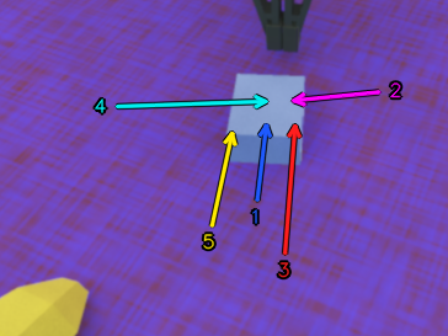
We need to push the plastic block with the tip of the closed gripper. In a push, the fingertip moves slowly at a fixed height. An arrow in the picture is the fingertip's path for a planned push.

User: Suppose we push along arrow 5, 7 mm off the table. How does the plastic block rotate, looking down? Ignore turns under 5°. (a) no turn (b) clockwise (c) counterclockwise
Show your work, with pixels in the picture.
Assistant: The push goes from [212, 225] to [232, 133].
In the picture, it goes mostly up.
The center of mass is at [267, 118].
The push's line passes left of the center of mass.
Pushing up, left of the center of mass, turns it clockwise.
Answer: b
